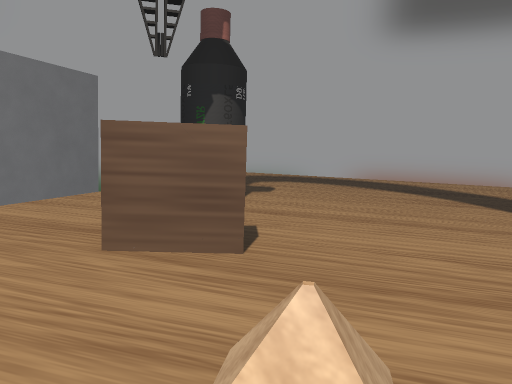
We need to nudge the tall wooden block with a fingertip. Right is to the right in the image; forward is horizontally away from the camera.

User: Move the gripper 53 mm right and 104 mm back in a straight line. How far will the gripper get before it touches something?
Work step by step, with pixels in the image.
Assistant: Path of the gripper's tip: [160, 56] to [218, 14]
Height above the table: 114 mm to 114 mm
Nothing is in the way.
Answer: All the way
